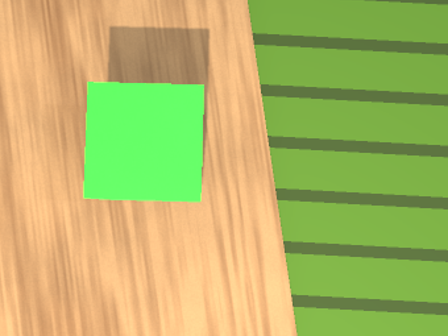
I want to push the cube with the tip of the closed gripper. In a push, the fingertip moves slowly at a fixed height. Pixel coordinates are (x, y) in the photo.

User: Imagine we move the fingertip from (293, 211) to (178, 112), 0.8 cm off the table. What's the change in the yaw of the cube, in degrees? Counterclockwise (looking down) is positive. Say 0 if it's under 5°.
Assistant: 32
